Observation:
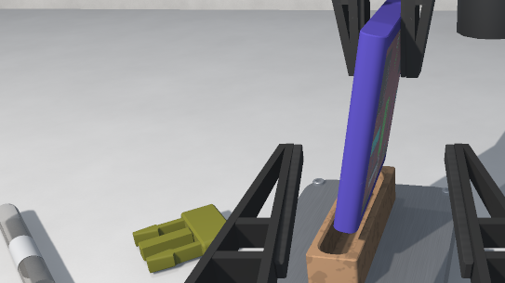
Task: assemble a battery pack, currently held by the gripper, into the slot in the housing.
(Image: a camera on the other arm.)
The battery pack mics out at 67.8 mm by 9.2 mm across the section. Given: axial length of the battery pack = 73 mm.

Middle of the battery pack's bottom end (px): x=362, y=189
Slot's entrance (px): x=355, y=205
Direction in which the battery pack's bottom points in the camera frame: [-0.14, 0.87, 0.47]
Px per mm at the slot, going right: 2.4
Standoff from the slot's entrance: 9 mm
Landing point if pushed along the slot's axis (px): x=363, y=207
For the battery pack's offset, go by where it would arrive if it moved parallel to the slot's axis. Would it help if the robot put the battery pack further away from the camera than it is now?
Yes
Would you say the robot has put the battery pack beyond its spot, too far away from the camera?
No
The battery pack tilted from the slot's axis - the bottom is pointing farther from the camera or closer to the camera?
Farther
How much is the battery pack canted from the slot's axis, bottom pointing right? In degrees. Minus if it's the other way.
-10
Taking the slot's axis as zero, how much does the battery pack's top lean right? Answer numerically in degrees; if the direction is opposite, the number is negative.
10
